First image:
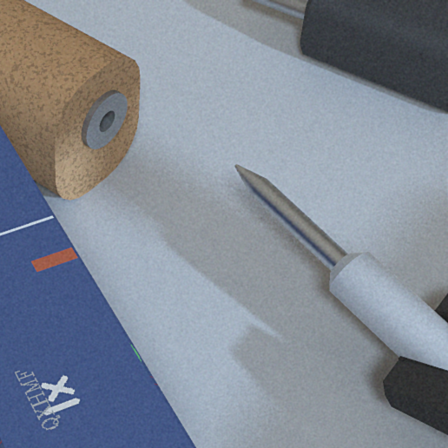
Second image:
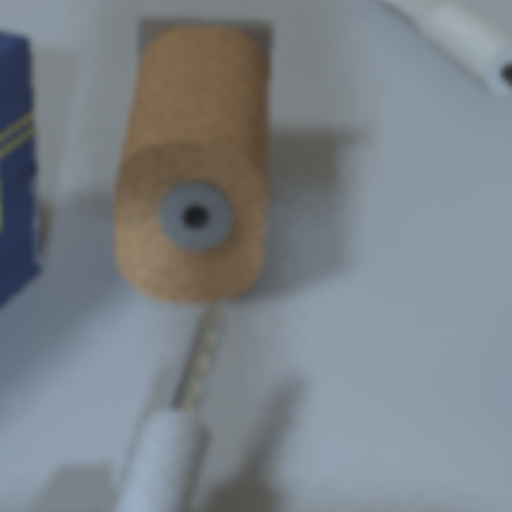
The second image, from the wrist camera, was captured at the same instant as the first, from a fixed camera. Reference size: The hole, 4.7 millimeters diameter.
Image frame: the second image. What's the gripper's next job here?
Swing the grasped probe's back end 8.7° right and 8.9° towards the camera, pivoting on its tip. Shift the grasped probe 5.0 mm left and 1.9 mm away from the camera. Then guide it straight in.
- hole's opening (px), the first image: (107, 121)
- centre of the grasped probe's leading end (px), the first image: (235, 165)
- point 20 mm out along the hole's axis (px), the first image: (187, 168)
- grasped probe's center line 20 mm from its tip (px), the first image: (311, 236)
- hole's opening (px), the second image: (195, 217)
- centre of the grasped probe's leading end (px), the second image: (220, 297)
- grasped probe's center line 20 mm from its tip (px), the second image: (192, 388)
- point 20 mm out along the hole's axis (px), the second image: (189, 280)
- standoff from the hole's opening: 27.2 mm
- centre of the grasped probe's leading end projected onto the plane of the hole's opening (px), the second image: (226, 210)
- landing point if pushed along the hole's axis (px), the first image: (124, 102)
